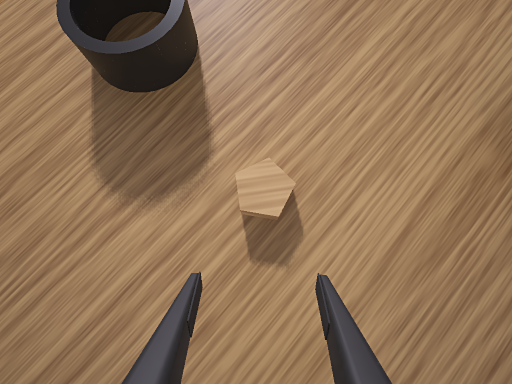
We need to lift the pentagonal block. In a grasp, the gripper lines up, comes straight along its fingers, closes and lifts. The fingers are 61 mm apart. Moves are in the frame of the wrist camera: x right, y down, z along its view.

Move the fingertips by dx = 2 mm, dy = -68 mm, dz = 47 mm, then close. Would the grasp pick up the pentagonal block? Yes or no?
No
